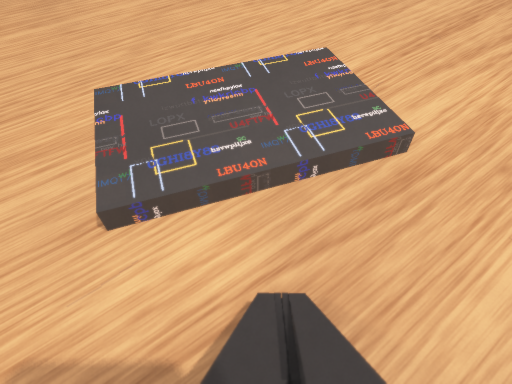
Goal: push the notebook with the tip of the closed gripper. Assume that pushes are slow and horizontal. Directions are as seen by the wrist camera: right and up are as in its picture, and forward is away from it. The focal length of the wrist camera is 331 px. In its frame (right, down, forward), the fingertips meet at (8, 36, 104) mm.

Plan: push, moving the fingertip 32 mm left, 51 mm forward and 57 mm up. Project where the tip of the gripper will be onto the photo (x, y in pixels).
(204, 146)

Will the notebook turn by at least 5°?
Yes.
